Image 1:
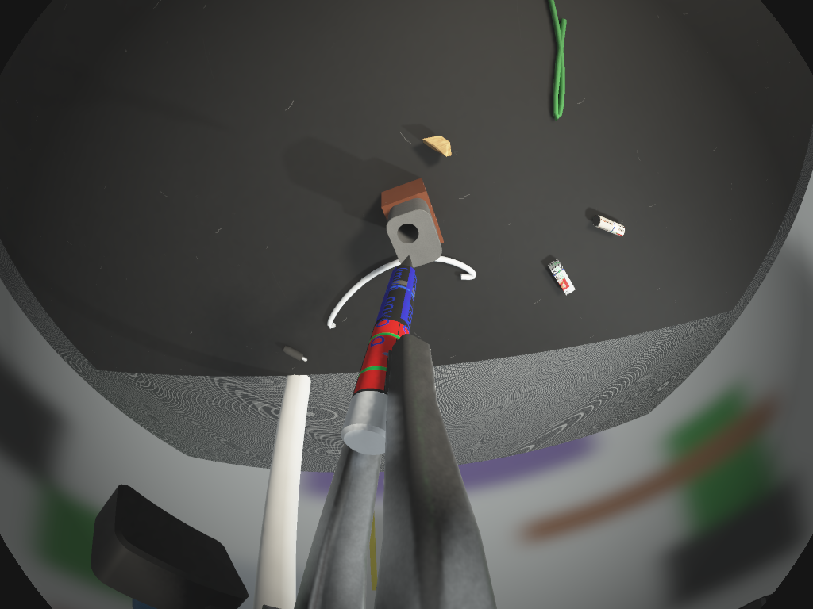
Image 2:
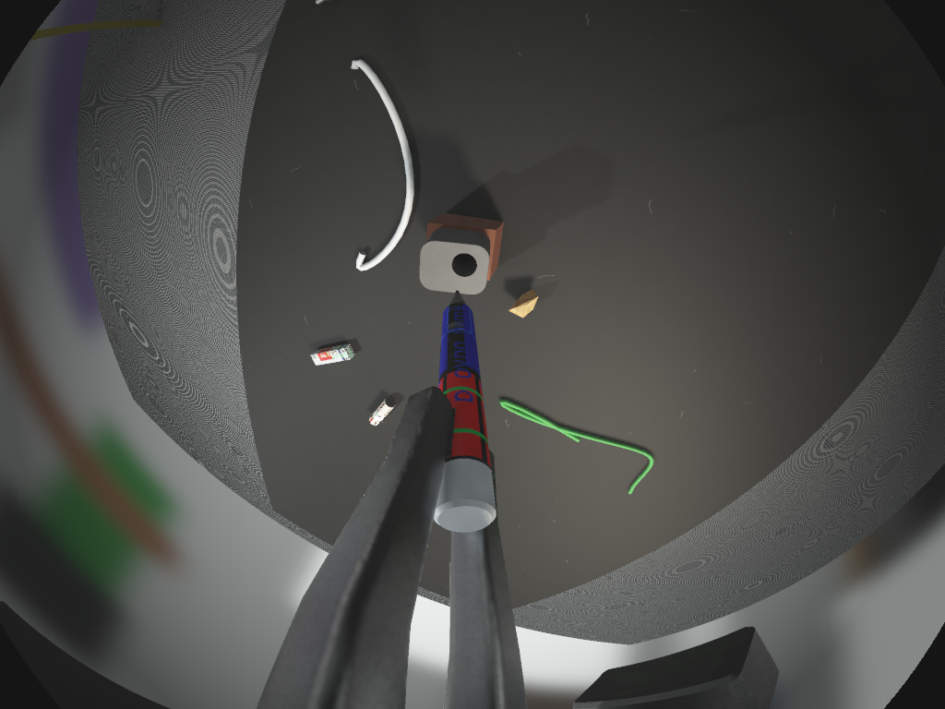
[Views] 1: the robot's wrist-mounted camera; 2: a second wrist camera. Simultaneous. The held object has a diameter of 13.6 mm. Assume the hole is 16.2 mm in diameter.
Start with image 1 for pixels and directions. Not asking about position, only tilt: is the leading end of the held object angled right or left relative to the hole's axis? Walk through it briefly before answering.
Leading end at (408, 256)
50 mm back along its center line: (400, 293)
If it were straight, that would be at (409, 301)
The difference has a component of 9.2 px left
At about 2.14 px/mm, that's 9.2 / 2.14 = 4.3 mm
Its back end leans asin(4.3 / 50) = 5° that way, so its leading end points right
=> Right
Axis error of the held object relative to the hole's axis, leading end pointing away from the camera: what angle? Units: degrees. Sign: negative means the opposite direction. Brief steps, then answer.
Leading end at (408, 256)
50 mm back along its center line: (400, 293)
If it were straight, that would be at (409, 301)
The difference has a component of 7.6 px toward the camera
At about 1.79 px/mm, that's 7.6 / 1.79 = 4.2 mm
Its back end leans asin(4.2 / 50) = 5° that way, so its leading end points away from the camera
=> +5
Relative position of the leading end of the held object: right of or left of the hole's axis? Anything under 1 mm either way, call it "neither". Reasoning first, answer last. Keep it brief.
Leading end at (408, 256), hole at (407, 233)
Gap along the axis ≈ 41.1 mm
Pushed straight in, it lands at (408, 233)
Its miss has a component of 0.6 px right
Scale that way ≈ 1.34 px/mm
Offset = 0.6 / 1.34 = 0.4 mm
=> neither
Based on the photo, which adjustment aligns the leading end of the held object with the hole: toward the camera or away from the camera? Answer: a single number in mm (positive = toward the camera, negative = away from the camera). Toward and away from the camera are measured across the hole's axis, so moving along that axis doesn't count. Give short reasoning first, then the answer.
Image 1: leading end at (408, 256), hole at (407, 233)
Image 2: leading end at (457, 291), hole at (464, 265)
Let g be the gap along the axis, d the offset away from image 1's camera, and s the offset to the right in image 1
s ≈ 0.4 mm
In image 1 it looks 14.2 mm out along the axis: 0.35 g + 0.94 d = 14.2
In image 2 it looks 14.3 mm out along the axis: 0.34 g - 0.17 d + 0.92 s = 14.3
Solving: g = 40.9 mm, d = -0.1 mm
=> -0.1
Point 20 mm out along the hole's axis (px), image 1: (408, 243)
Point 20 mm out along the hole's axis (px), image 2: (461, 276)
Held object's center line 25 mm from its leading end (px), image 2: (457, 310)
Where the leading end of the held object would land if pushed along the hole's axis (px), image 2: (464, 265)
